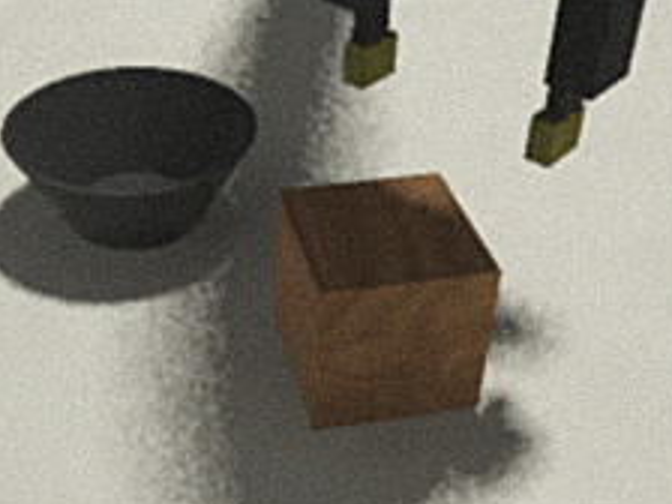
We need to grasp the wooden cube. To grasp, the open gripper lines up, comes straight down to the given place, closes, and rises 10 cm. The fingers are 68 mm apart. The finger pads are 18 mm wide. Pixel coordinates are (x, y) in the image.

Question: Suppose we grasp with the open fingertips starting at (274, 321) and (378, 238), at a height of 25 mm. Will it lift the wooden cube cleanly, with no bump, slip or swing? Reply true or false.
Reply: false
